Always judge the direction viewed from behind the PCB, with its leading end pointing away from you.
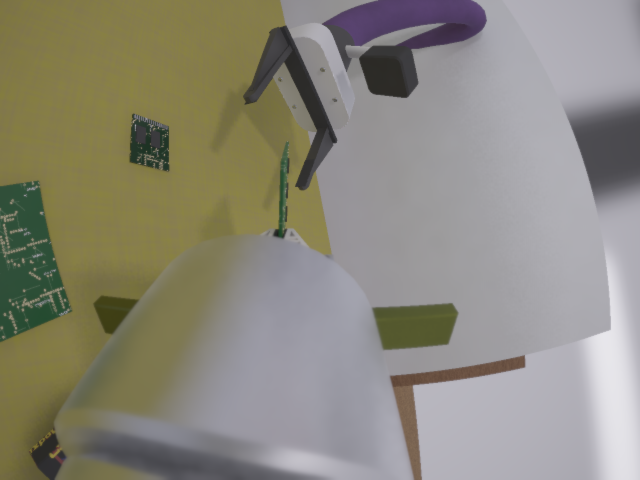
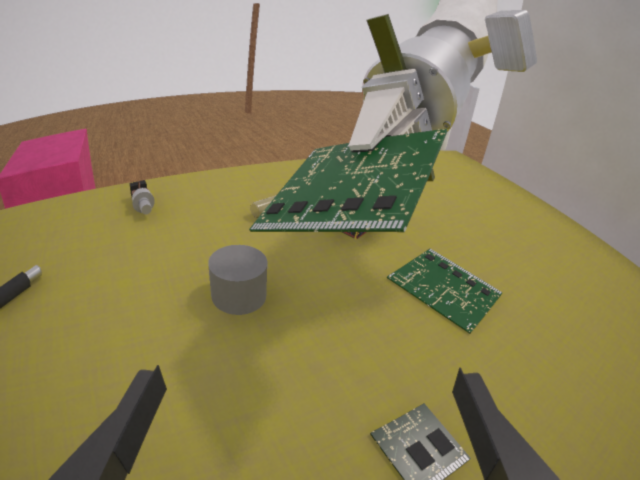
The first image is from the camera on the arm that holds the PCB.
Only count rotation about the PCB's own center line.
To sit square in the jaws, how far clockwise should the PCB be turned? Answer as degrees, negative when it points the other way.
-4

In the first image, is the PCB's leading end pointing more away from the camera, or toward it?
away

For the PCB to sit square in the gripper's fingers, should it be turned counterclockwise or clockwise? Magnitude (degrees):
counterclockwise, 4°
